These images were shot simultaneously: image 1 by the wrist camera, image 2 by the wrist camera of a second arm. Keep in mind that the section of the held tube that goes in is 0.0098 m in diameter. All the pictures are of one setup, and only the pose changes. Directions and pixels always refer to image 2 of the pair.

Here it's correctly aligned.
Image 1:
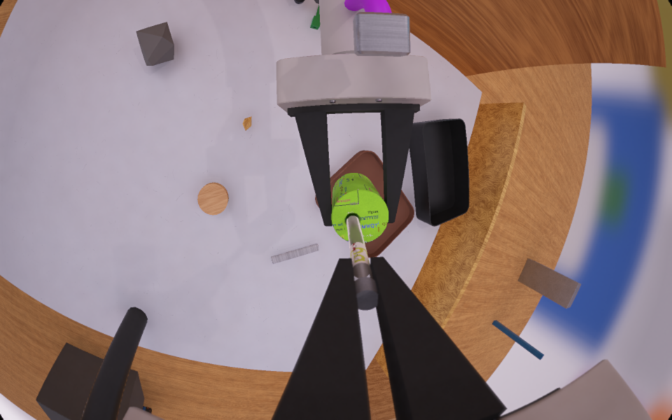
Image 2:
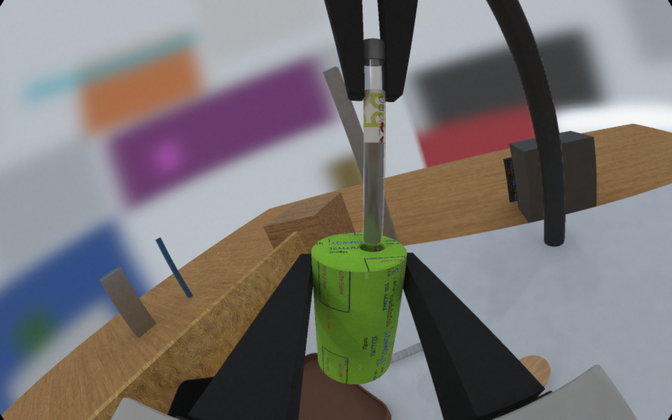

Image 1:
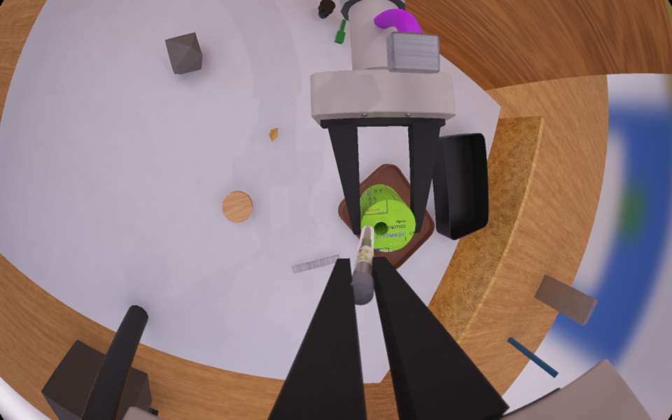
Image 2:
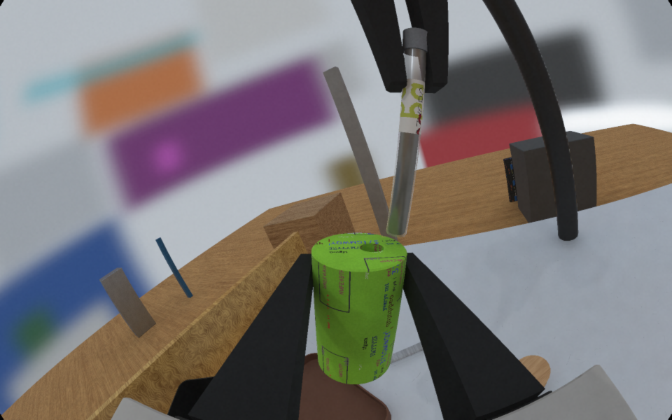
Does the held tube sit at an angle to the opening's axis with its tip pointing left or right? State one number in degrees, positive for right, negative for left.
-5
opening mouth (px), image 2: [371, 246]
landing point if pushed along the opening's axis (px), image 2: [394, 246]
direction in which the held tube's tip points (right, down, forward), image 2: [-0.07, 0.95, 0.30]

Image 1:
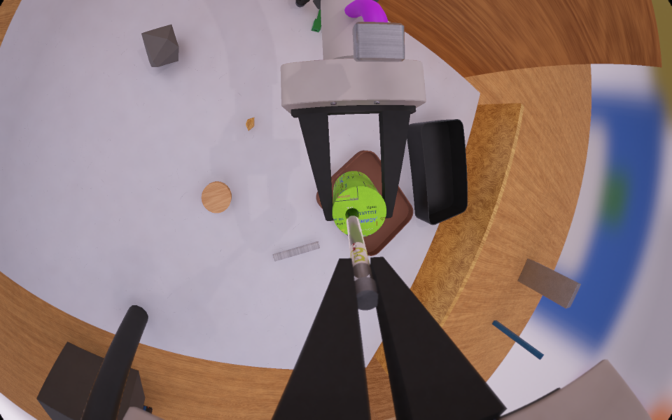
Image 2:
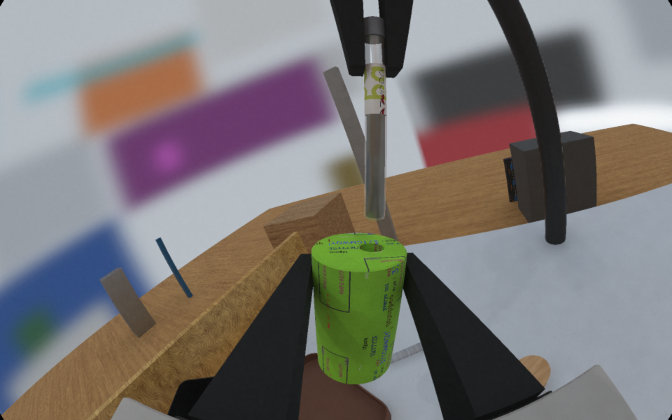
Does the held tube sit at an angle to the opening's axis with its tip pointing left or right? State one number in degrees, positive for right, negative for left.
0
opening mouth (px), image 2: [371, 246]
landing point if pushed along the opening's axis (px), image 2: [373, 246]
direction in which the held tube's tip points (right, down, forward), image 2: [0.01, 0.97, 0.24]

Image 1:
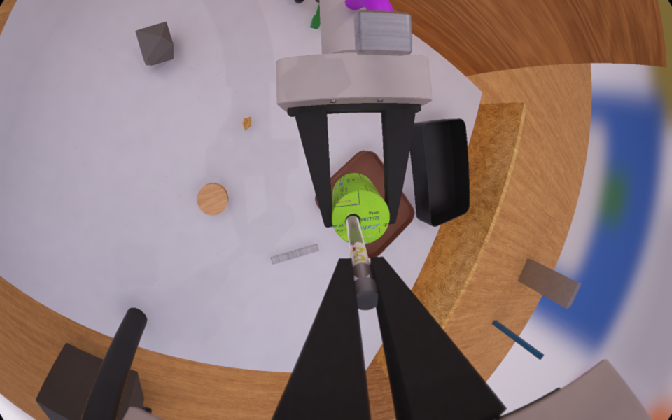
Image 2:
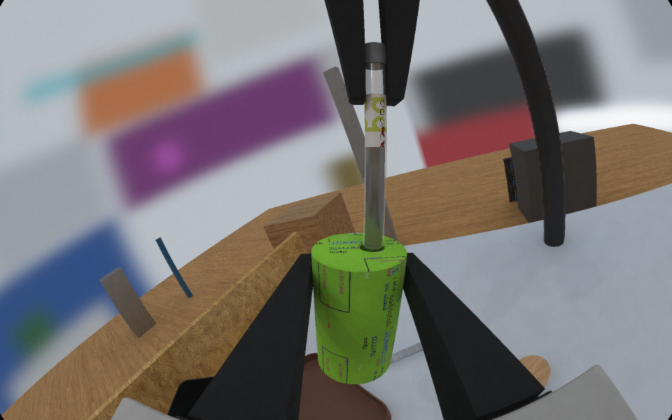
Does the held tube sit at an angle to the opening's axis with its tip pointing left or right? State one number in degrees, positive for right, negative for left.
0
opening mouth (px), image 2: [371, 246]
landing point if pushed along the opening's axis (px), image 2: [373, 246]
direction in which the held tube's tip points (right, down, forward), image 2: [0.01, 0.97, 0.24]
